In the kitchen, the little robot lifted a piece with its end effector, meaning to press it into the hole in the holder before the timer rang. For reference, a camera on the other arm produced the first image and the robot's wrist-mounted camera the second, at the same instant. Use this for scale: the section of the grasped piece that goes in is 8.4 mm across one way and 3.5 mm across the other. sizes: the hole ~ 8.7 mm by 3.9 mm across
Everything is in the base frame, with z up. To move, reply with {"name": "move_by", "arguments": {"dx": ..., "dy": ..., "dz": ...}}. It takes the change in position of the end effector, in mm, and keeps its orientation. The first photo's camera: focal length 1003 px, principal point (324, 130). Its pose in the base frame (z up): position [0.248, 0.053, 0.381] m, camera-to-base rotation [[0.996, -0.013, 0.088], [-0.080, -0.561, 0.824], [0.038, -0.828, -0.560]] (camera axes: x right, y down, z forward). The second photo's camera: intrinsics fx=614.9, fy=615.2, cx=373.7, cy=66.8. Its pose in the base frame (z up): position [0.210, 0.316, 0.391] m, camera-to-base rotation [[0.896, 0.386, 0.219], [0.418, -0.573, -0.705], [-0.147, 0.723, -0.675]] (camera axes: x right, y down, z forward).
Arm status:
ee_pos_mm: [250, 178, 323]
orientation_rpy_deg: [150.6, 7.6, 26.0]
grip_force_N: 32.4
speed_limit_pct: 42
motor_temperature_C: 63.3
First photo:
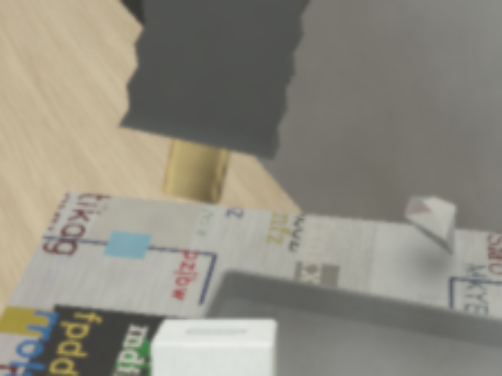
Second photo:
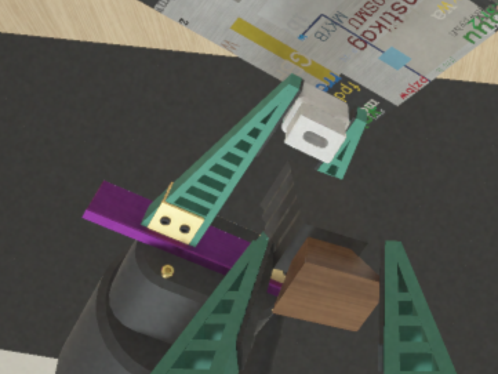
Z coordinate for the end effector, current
323 mm
